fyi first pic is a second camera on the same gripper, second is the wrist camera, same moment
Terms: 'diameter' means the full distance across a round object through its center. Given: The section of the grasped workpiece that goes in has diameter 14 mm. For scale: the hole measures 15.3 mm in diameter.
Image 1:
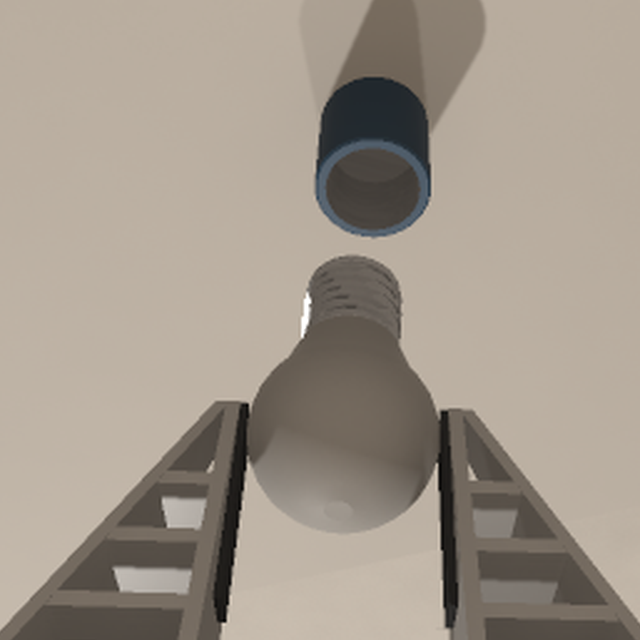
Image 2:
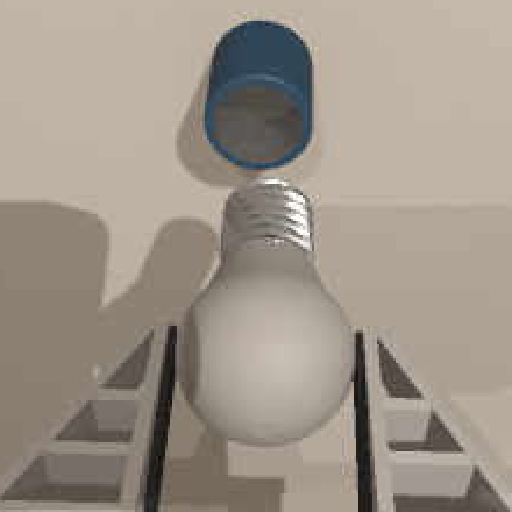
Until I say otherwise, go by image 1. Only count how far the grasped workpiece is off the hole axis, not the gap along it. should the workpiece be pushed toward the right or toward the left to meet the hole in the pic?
toward the right
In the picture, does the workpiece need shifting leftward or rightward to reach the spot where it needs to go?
It needs shifting rightward.
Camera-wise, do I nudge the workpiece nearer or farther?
nearer
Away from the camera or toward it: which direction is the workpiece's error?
Away from the camera.
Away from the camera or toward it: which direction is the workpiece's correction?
Toward the camera.
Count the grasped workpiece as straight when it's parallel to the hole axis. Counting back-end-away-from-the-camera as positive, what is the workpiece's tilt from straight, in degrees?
-2 degrees
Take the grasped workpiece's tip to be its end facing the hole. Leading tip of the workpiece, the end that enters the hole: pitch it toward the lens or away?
Toward the lens
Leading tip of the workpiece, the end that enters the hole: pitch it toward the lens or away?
Toward the lens
